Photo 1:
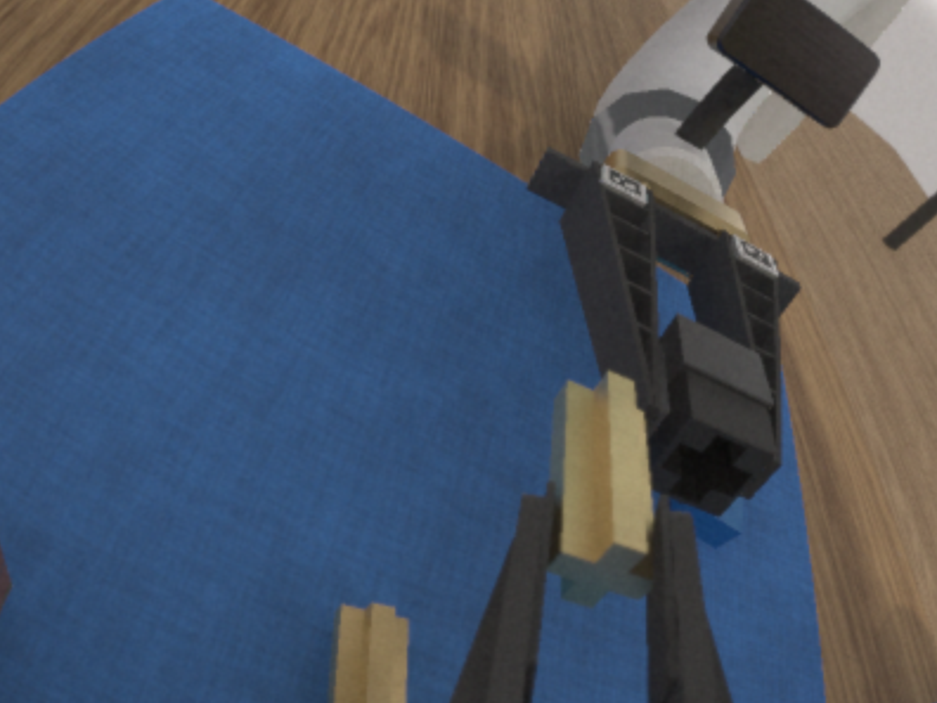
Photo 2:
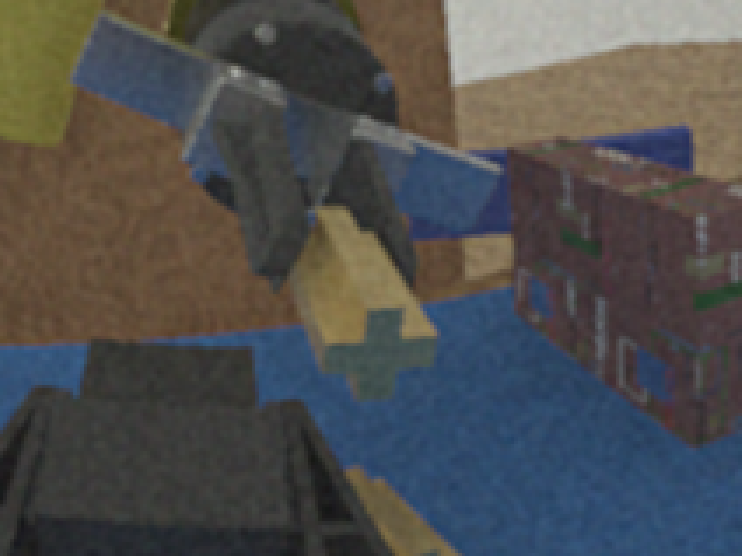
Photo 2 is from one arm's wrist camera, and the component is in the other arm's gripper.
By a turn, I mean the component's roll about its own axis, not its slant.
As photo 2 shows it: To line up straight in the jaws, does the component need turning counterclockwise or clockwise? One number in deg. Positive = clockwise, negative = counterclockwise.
22
